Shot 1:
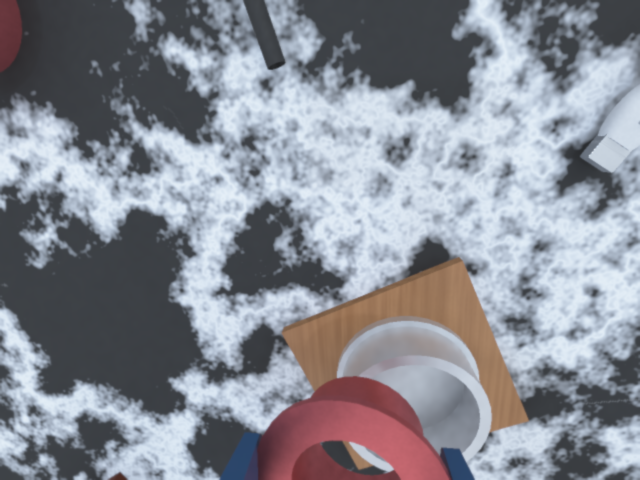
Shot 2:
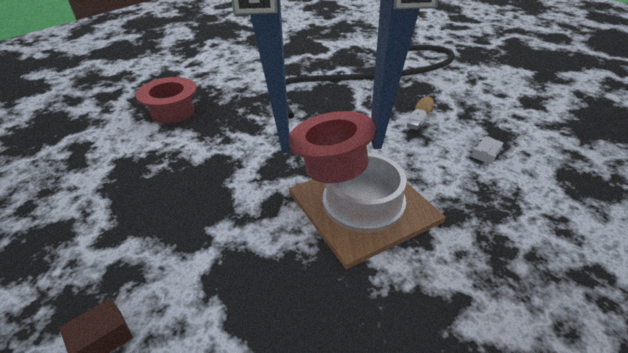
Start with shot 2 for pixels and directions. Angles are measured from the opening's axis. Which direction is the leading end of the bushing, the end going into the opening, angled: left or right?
right

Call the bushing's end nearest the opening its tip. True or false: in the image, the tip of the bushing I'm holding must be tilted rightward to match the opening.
False

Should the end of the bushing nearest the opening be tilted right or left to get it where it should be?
left

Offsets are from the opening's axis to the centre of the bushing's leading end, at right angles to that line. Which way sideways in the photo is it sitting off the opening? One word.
left

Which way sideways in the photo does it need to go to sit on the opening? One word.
right

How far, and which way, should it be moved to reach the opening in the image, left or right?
16.4 mm right

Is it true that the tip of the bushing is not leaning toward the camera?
No

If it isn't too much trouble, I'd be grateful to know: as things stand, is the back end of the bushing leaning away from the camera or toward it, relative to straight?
Away
